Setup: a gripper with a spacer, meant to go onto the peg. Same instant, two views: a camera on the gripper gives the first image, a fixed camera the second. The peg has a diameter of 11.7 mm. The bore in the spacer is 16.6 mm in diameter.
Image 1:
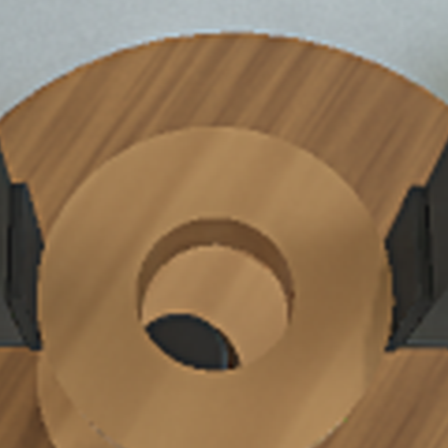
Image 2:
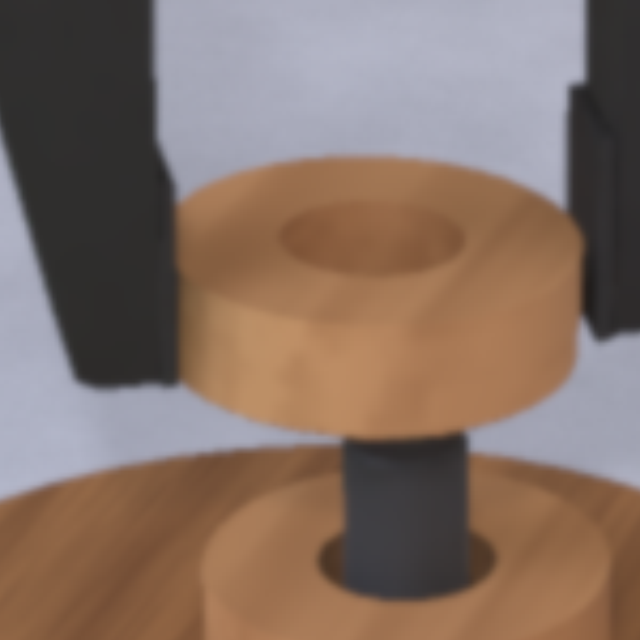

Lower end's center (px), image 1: (214, 315)
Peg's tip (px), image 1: (179, 358)
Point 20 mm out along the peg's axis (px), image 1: (181, 322)
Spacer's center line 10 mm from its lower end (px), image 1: (214, 295)
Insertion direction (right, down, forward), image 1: [0.00, 0.05, 1.00]
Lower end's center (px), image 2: (369, 348)
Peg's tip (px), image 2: (405, 435)
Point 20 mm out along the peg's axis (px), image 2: (403, 235)
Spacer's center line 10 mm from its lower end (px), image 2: (372, 246)
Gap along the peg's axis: 10.6 mm
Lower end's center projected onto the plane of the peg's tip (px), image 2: (371, 454)
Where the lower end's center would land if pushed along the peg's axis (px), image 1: (211, 334)
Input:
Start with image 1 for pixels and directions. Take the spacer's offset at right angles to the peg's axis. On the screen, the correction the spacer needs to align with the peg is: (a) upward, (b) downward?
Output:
(b) downward
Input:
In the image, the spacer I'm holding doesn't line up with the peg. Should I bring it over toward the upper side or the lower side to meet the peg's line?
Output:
lower
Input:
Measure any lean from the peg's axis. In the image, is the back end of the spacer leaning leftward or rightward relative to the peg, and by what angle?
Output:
Leftward, 2.1°
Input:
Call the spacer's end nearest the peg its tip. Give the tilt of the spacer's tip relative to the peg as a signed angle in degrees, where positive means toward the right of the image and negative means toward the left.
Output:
+2.1°
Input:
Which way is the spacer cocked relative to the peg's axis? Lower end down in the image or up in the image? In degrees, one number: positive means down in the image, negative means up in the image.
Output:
-0.2
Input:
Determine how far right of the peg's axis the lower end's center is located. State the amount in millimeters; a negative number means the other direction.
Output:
3.9
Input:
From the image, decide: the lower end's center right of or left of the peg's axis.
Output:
Right
